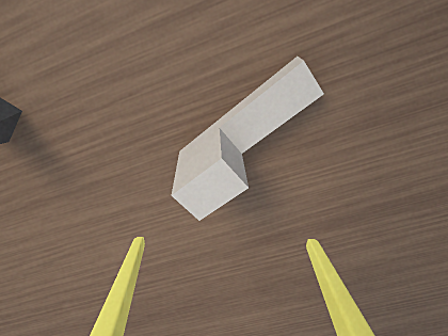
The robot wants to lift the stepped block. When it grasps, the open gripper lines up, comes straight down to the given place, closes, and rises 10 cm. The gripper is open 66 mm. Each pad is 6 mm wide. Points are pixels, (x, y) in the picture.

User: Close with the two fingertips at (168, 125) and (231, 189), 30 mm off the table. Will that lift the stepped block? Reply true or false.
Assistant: true
